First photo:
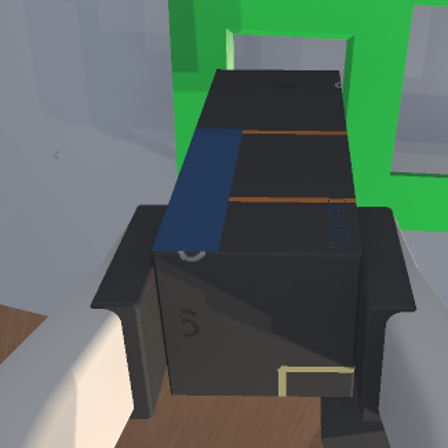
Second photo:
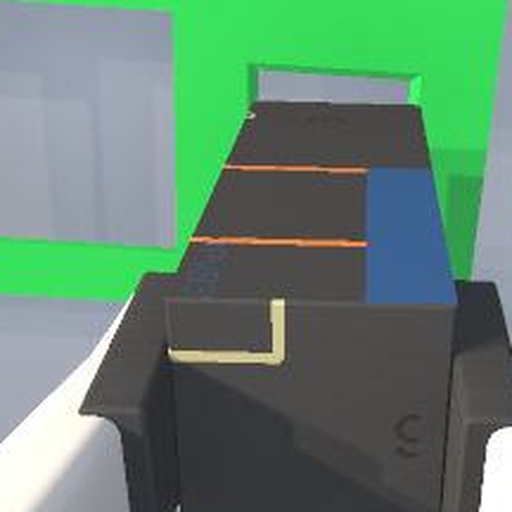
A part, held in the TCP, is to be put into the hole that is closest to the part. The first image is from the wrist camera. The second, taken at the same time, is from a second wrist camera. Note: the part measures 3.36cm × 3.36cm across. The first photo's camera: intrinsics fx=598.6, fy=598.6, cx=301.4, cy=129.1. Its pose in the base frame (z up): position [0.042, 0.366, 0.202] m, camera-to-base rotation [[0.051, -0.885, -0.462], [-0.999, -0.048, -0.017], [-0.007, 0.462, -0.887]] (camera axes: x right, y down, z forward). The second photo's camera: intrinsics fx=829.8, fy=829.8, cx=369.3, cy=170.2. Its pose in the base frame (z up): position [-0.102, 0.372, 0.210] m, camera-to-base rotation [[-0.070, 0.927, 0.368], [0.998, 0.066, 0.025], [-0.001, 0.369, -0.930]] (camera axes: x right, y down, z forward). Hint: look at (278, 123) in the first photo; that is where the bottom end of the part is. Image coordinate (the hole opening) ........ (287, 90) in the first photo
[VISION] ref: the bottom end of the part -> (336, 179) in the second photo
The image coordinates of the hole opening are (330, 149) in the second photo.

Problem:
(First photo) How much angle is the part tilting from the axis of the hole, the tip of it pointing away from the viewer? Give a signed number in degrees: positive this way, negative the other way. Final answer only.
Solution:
0
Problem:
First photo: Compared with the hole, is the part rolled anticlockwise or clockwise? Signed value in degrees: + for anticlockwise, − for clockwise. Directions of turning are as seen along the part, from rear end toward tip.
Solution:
+2
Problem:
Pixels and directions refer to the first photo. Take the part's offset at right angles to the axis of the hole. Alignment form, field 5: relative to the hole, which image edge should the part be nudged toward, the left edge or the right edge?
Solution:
Right edge
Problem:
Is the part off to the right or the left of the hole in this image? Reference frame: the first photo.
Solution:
The left
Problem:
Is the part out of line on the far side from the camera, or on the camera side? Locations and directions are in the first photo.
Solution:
On the far side from the camera, 1.3 mm.
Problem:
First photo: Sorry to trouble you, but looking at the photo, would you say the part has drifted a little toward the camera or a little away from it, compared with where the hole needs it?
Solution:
away
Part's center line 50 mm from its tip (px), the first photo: (268, 230)
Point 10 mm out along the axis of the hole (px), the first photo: (287, 103)
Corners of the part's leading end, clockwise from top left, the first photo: (218, 70), (337, 71), (333, 172), (224, 171)
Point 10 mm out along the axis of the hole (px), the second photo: (328, 164)
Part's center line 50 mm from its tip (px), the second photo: (323, 302)
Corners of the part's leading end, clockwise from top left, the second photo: (256, 101), (417, 106), (410, 250), (259, 247)
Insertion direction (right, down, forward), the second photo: [0.00, -0.37, 0.93]
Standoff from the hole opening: 21.1 mm
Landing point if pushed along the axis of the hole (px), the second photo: (339, 144)
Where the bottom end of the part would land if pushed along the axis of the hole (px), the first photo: (281, 93)
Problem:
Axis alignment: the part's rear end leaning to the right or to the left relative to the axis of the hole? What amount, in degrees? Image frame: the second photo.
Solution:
0°
